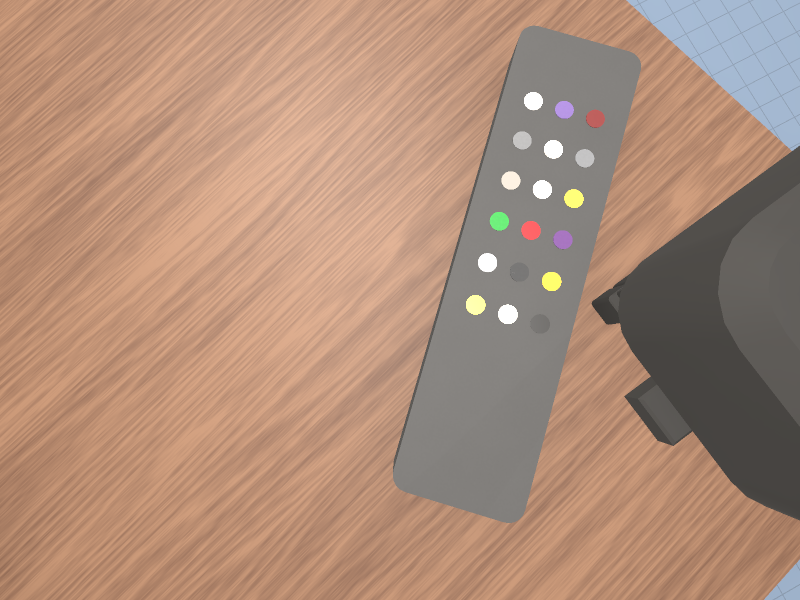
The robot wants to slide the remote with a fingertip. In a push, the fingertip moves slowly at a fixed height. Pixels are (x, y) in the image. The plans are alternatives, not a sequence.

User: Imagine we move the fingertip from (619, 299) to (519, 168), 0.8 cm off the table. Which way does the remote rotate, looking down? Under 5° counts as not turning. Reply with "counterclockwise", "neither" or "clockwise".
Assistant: counterclockwise

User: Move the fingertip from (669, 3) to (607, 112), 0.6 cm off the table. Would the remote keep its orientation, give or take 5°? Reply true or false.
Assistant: true
